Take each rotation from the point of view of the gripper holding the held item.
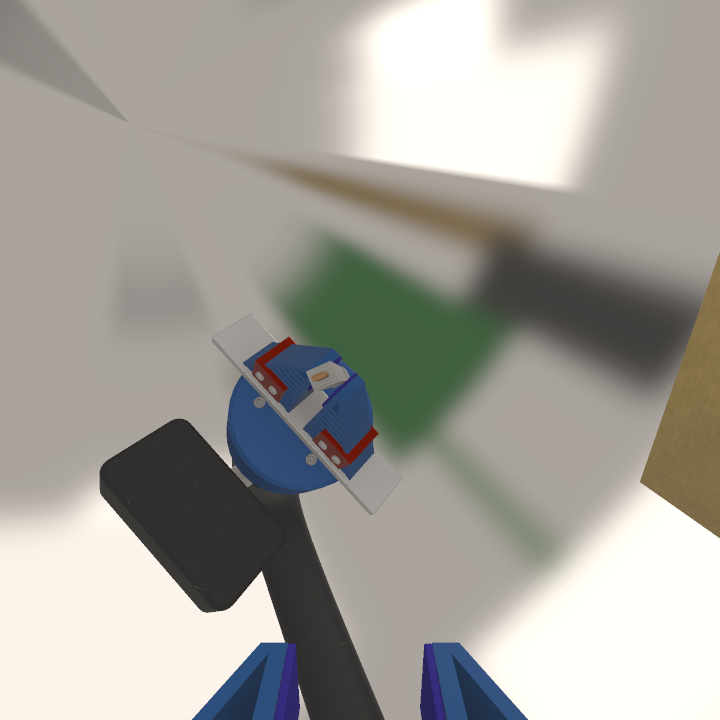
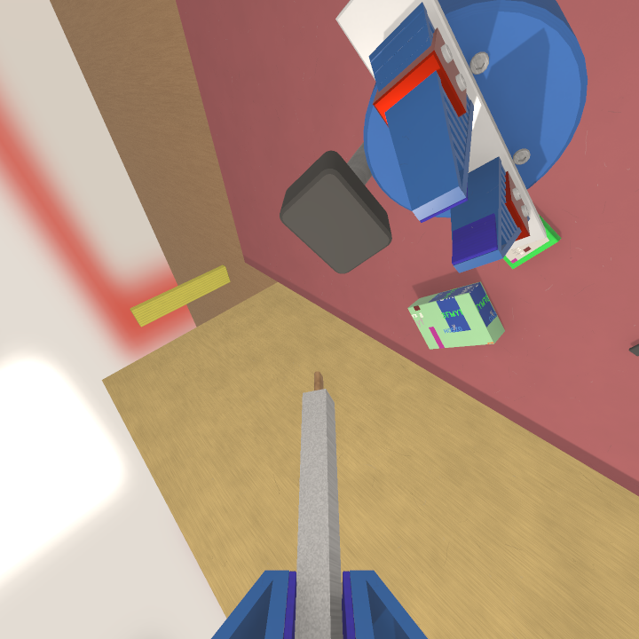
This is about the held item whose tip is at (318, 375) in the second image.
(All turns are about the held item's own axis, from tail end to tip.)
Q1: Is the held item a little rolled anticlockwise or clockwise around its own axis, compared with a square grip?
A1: Anticlockwise

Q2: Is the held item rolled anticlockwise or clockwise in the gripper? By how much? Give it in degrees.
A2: Anticlockwise, 19°

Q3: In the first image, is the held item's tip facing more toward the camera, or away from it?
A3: Toward
